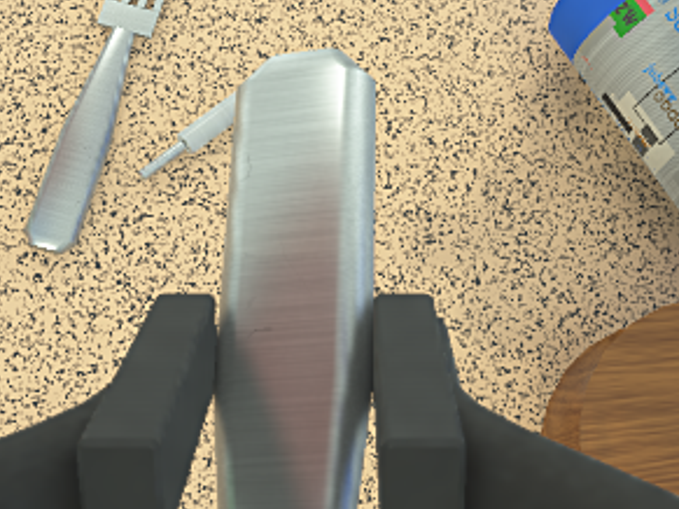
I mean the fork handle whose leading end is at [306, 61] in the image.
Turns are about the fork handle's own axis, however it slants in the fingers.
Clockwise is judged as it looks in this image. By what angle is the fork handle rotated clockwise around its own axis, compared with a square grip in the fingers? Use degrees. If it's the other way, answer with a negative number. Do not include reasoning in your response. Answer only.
-13.9
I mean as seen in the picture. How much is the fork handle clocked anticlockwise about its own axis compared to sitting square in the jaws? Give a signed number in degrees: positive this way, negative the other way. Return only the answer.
+13.9
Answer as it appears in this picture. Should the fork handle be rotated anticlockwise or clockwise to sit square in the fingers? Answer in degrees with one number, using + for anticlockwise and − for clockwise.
-13.9
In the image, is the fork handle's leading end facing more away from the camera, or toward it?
away
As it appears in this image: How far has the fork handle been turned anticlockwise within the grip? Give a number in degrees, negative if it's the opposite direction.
+13.9
